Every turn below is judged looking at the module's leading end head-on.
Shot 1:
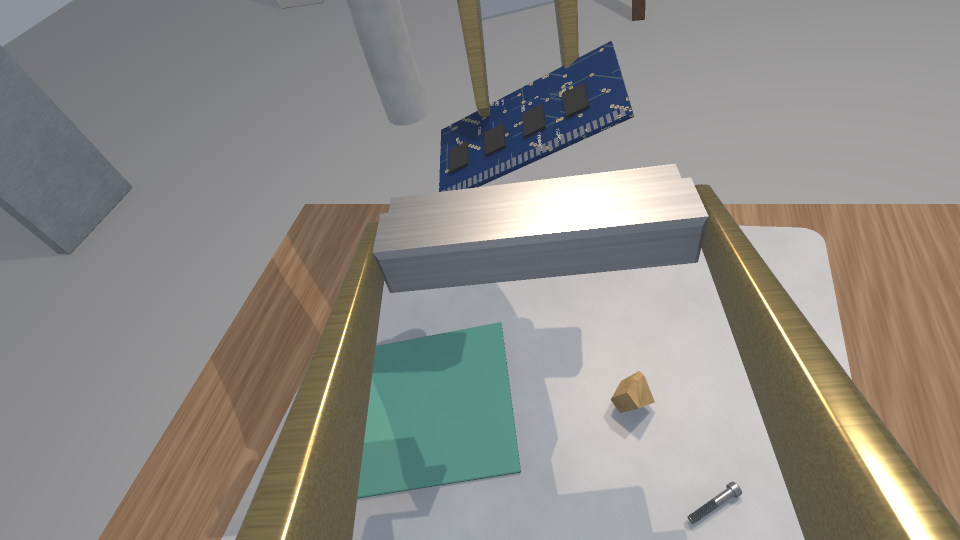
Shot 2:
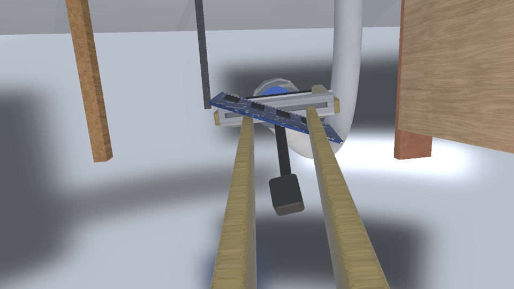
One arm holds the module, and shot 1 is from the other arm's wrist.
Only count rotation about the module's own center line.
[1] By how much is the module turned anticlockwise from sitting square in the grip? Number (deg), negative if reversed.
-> 23
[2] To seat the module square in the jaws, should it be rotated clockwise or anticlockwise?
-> Clockwise
